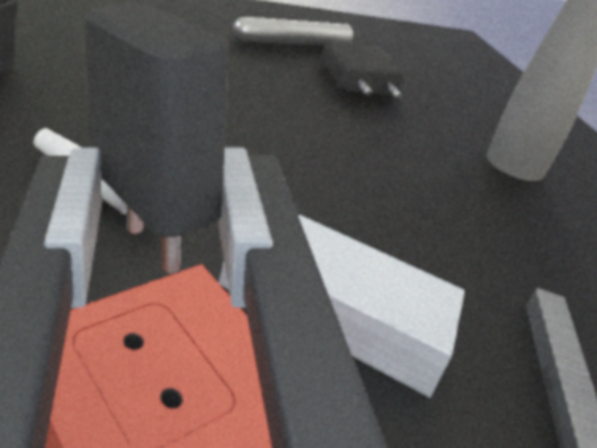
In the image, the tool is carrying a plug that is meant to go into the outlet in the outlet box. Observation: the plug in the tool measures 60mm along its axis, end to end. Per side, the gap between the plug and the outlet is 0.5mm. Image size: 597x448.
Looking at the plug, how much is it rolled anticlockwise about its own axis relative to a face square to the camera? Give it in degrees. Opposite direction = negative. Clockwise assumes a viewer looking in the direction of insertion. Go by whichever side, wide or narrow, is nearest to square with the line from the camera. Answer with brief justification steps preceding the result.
Across its bottom, its midline runs from (145, 250) to (159, 245)
Square to the camera, that would run from (144, 248) to (160, 248)
So it's rolled about 29° anticlockwise
Final answer: 29
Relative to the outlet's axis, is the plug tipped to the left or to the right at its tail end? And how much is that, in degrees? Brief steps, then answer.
Bottom at (152, 248)
50 mm back along its center line: (151, 63)
If it were straight, that would be at (184, 73)
The difference has a component of 35.2 px to the left
At about 4.46 px/mm, that's 35.2 / 4.46 = 7.9 mm
Its tail end leans asin(7.9 / 50) = 9° that way, so its bottom points to the right
Final answer: 9 degrees left
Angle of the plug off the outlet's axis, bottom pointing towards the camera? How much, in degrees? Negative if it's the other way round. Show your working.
If it were straight, the plug would be seen about 49° from end-on
It's seen about 54° from end-on
Its tail end leans 54 - 49 = 5° further from the camera, so its bottom points nearer to the camera
Final answer: 5
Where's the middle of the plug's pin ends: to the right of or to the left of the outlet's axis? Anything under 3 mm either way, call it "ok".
Left
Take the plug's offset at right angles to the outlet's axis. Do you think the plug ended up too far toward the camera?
No
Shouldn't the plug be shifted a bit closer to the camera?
Yes
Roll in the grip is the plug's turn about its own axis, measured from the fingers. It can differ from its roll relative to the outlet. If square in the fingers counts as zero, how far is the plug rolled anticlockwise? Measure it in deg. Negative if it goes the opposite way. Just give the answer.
30
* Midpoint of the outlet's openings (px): (151, 368)
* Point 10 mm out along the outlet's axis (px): (157, 341)
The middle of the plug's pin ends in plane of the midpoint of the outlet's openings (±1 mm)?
No
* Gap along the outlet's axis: 30.1 mm
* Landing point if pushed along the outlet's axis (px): (136, 331)
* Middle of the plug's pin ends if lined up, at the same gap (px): (169, 282)
